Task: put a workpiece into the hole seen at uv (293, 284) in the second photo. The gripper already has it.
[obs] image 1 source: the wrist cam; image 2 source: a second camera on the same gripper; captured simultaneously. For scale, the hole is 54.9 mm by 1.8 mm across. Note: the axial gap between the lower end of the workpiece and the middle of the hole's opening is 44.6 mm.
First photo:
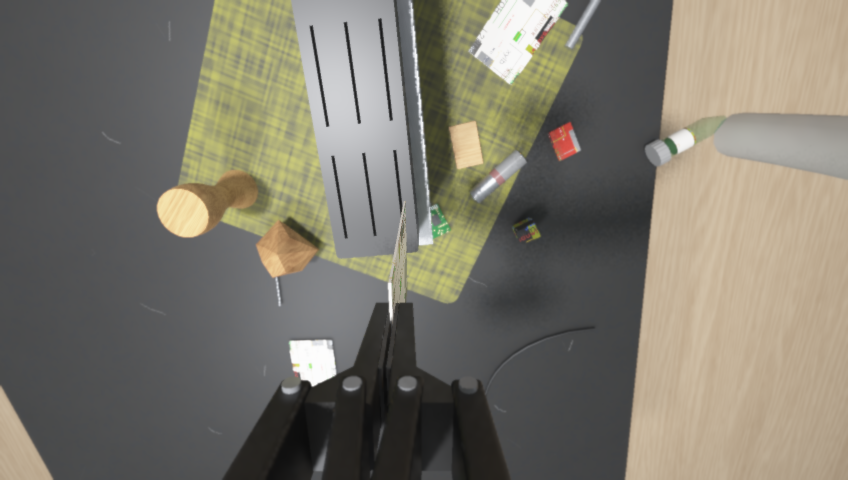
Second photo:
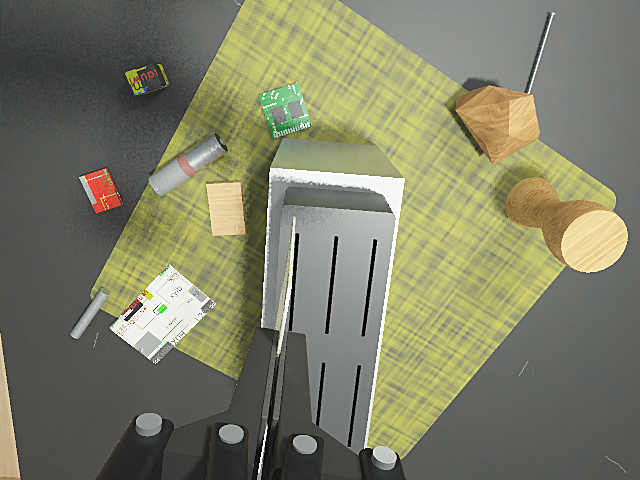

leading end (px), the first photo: (405, 247)
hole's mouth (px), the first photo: (399, 193)
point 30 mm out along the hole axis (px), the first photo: (396, 204)
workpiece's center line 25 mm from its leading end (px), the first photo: (403, 268)
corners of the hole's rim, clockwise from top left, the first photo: (393, 151), (396, 151), (405, 232), (402, 232)
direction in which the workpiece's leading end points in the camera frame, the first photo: [0.01, -0.40, 0.92]
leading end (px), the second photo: (284, 278)
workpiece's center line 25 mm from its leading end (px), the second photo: (281, 300)
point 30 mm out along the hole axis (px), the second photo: (291, 309)
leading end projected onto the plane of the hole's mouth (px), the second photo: (289, 244)
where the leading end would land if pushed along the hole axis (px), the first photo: (408, 224)
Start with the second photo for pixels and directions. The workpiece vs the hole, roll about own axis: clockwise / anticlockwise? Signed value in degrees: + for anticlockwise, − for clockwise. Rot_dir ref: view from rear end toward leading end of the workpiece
-5
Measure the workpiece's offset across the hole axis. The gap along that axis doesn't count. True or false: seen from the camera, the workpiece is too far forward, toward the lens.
True
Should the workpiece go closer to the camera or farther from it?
Farther
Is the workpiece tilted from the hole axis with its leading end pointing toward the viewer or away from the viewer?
away
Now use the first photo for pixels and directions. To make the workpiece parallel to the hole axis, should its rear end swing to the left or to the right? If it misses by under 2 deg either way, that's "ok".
ok
